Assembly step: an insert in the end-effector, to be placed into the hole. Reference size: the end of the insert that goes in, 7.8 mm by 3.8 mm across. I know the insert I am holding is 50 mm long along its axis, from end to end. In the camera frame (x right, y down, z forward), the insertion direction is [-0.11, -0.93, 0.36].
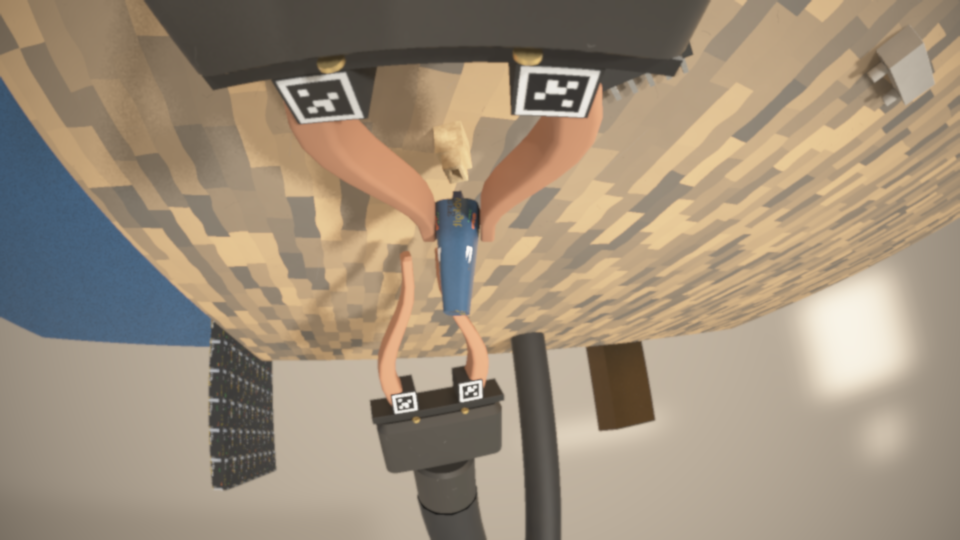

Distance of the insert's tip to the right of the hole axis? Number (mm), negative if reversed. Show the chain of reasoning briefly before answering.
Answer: Tip at (458,194), hole at (455,175)
Gap along the axis ≈ 8.8 mm
Pushed straight in, it lands at (456,177)
Its miss has a component of 1.1 px to the right
Scale that way ≈ 2.33 px/mm
Offset = 1.1 / 2.33 = 0.5 mm
Final answer: 0.5

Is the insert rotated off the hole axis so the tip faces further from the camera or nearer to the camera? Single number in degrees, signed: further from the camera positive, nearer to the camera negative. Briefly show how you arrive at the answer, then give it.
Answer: If it were straight, the insert would be seen about 58° from end-on
It's seen about 64° from end-on
Its back end leans 64 - 58 = 6° further from the camera, so its tip points nearer to the camera
Final answer: -6

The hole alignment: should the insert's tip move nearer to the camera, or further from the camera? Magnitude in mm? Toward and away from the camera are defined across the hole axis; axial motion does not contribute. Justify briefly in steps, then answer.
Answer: Tip at (458,194), hole at (455,175)
Gap along the axis ≈ 8.8 mm
Pushed straight in, it lands at (456,177)
Its miss has a component of 2.4 px further from the camera
Scale that way ≈ 1.3 px/mm
Offset = 2.4 / 1.3 = 1.8 mm
Final answer: 1.8 mm nearer

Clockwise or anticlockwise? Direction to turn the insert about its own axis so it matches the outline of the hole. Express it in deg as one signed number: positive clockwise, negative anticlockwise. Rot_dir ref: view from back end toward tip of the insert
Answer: -4

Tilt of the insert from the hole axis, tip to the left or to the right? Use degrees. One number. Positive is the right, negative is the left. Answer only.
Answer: 6

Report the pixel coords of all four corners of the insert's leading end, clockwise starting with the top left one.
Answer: (452,190), (461,190), (464,198), (456,198)

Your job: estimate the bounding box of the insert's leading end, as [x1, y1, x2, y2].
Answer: [452, 190, 464, 198]

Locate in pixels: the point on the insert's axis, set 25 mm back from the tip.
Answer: (457,251)

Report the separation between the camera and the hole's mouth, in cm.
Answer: 17.9 cm

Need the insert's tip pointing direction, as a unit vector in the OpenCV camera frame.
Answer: [0.00, -0.96, 0.27]

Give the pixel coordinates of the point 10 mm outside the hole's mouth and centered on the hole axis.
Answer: (457,195)

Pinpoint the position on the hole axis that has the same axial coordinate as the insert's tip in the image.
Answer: (457,192)
